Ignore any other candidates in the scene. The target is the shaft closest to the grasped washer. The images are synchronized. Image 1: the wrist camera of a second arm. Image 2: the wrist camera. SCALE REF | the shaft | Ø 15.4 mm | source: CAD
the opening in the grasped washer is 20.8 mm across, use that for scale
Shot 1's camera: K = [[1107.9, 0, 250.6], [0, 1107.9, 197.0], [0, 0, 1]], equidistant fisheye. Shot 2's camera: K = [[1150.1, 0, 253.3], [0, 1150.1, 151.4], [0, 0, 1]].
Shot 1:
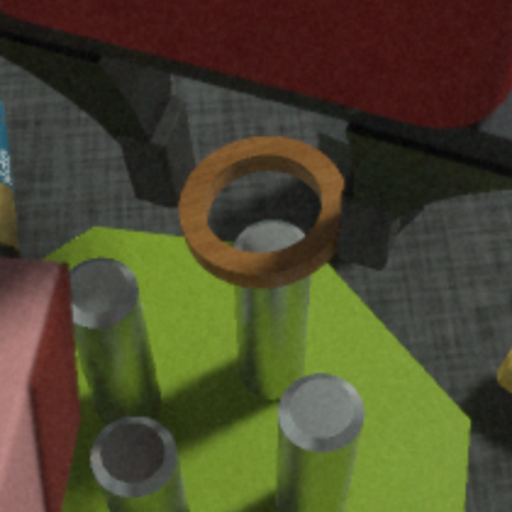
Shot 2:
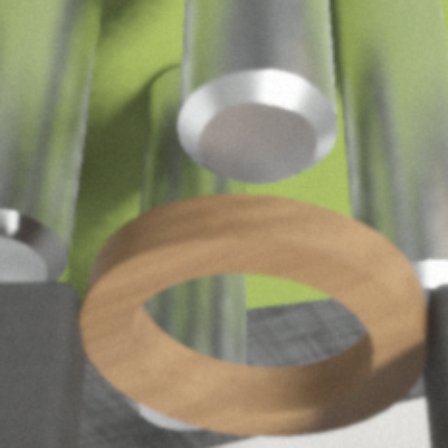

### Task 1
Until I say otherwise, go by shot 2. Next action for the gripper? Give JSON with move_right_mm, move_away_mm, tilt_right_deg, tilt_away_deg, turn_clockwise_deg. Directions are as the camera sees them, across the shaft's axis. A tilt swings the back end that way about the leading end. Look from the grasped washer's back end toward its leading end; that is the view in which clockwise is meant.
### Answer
{"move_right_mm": 0.2, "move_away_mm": -3.5, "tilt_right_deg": 5, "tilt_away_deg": 0, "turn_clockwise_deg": 0}
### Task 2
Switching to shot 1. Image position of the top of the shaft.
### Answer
(272, 248)
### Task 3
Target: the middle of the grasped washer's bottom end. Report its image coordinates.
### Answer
(265, 218)
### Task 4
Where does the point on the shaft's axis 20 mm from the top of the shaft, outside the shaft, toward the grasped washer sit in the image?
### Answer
(272, 189)
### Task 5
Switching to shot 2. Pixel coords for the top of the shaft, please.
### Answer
(257, 144)
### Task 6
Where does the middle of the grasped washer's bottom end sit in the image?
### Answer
(256, 301)
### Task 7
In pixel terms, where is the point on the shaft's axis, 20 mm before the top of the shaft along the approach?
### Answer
(259, 318)
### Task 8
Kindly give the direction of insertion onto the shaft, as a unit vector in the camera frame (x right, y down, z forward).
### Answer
[0.00, -0.73, 0.69]
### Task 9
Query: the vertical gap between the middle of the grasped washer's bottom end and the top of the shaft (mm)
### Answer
15.7
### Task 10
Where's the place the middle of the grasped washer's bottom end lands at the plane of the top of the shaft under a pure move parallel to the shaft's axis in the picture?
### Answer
(255, 169)
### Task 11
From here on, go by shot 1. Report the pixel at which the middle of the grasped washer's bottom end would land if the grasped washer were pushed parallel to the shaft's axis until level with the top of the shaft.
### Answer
(265, 263)
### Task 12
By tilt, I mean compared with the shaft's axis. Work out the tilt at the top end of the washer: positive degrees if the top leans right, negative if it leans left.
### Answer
-5.2°
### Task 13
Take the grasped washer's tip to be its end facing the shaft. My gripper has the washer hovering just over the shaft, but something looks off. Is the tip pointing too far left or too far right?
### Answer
Too far right.
